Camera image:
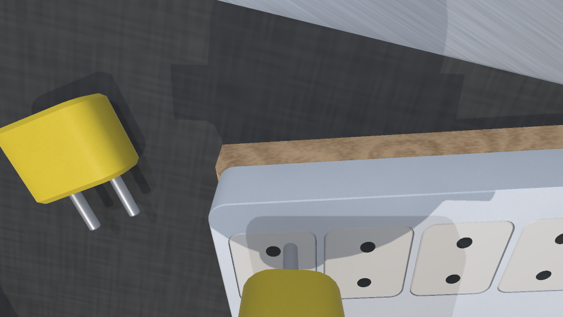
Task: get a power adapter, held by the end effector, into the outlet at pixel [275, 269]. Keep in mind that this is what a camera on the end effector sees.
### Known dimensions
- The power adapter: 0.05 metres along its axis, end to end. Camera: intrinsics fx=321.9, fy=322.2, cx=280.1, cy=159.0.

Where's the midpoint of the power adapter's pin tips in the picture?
(289, 271)
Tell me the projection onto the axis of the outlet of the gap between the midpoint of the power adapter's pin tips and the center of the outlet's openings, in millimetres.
10.9 mm
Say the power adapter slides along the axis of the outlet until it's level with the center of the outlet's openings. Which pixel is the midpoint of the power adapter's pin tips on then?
(288, 246)
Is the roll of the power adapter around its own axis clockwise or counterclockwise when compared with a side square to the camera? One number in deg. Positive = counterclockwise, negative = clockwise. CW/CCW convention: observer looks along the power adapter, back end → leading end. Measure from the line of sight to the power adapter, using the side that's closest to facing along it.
-2.4
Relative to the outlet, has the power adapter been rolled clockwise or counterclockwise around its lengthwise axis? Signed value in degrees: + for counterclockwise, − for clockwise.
-5.5
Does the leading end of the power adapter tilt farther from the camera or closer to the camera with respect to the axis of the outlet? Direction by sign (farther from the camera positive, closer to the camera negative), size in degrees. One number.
8.3
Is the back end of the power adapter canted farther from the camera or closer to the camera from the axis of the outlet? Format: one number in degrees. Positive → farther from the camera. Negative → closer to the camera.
-8.3
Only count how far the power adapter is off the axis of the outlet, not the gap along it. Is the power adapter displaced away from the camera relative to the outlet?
No
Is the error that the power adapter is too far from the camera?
No
